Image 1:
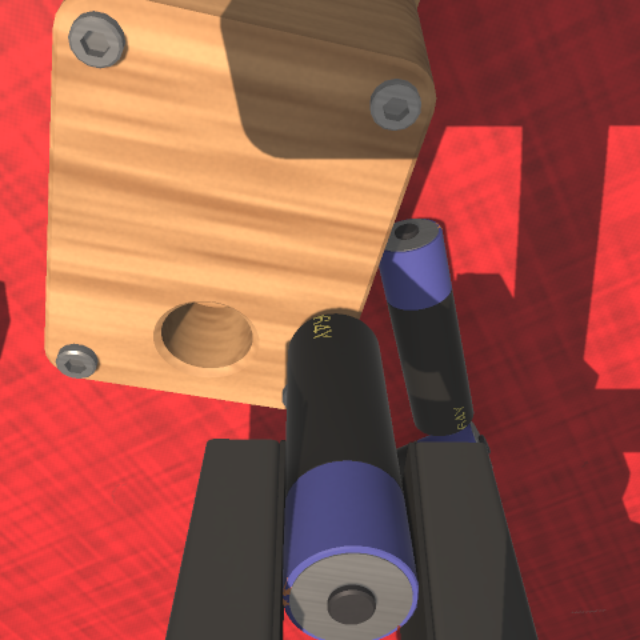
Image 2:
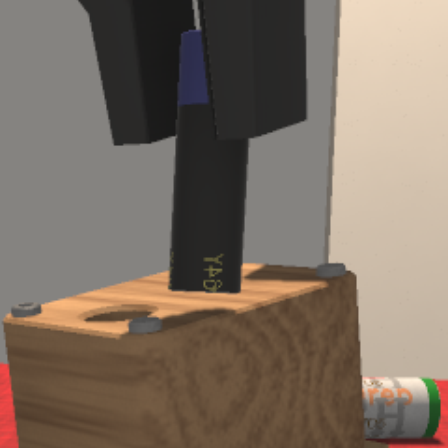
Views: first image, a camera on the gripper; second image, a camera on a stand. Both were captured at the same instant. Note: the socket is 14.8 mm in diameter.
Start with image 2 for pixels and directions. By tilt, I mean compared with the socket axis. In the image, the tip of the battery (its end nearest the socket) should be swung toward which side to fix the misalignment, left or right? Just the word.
right

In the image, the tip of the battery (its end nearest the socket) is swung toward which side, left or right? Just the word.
left

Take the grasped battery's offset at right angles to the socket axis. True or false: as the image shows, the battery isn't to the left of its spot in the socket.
True

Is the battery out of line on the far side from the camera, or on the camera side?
On the camera side, 10 mm.

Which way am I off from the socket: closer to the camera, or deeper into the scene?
Closer to the camera.

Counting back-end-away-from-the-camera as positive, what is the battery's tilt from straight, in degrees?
11 degrees

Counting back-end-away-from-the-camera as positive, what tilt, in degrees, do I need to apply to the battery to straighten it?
-11 degrees
